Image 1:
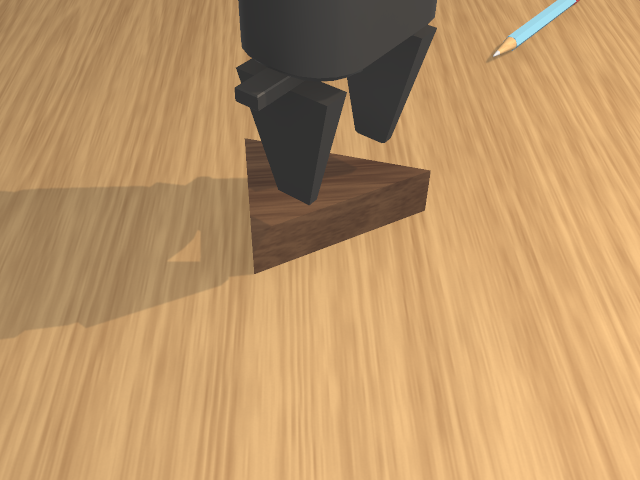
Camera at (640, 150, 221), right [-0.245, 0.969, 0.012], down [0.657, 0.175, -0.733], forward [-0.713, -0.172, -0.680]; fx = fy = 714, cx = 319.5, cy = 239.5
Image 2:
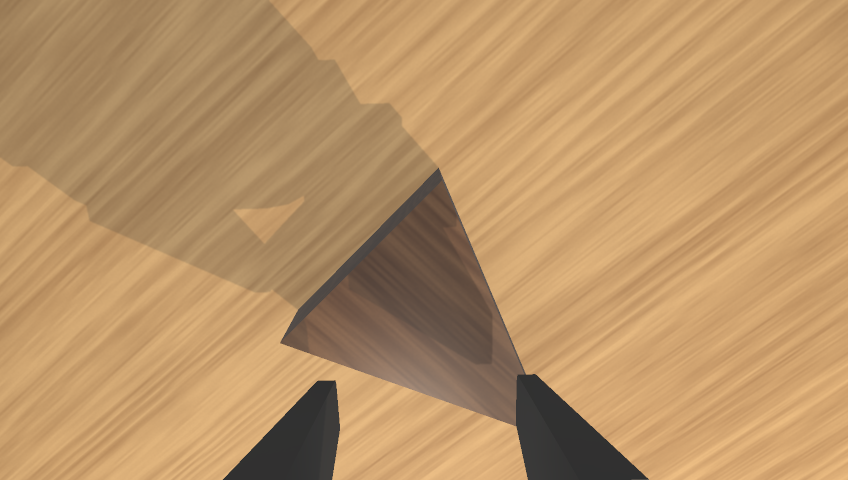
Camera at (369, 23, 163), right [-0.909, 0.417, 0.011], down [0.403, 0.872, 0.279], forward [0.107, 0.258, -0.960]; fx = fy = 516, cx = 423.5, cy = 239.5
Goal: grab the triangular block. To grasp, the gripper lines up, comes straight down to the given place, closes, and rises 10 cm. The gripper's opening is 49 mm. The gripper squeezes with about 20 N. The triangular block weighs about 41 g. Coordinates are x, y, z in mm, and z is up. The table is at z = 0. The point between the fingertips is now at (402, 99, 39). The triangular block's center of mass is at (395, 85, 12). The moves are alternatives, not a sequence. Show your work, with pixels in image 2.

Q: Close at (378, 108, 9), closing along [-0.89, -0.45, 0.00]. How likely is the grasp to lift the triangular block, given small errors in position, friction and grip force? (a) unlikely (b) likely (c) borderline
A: Open fingertips: (453, 394) and (550, 289)
Their height above the table: 9 mm
Way in: clear.
The fingers overlap it by 15 mm from their tips.
Width at the pads: 30 mm
Once gripped, the pads press on it about 25° from head-on.
Weight: about 41 g
Center of mass: (426, 310), 27 mm horizontally from the middle of where it's gripped
The pads can hold that.
Answer: b

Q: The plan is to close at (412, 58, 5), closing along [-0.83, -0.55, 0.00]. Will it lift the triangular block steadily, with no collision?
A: Open fingertips: (306, 311) and (382, 186)
Their height above the table: 5 mm
Way in: a finger hits the triangular block at (280, 342).
Answer: No

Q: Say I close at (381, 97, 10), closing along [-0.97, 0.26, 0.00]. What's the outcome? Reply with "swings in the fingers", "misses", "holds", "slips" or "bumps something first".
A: Open fingertips: (405, 333) and (554, 310)
Their height above the table: 10 mm
Way in: a finger hits the triangular block at (388, 337).
Answer: bumps something first

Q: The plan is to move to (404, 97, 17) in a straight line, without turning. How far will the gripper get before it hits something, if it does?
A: Path of the gripper's tip: (427, 401) to (416, 359)
Height above the table: 39 mm to 17 mm
After 16 mm, a finger hits the triangular block at (324, 354).
Answer: About 16 mm
